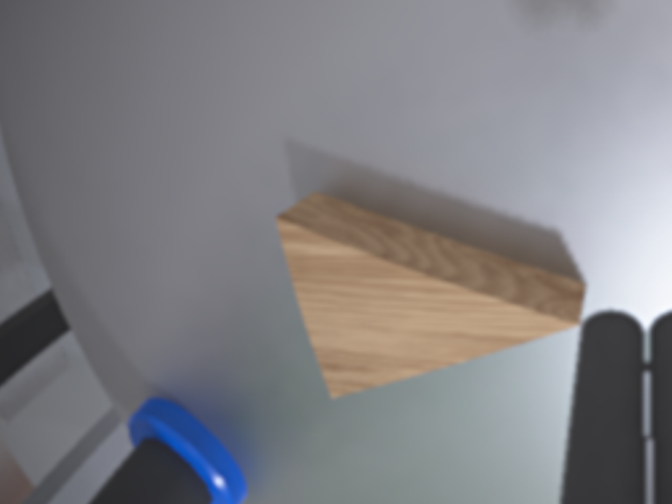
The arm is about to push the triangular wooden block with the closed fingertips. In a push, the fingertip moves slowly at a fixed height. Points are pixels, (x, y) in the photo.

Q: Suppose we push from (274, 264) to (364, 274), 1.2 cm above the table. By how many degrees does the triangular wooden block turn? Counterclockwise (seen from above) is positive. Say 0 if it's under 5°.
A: -10
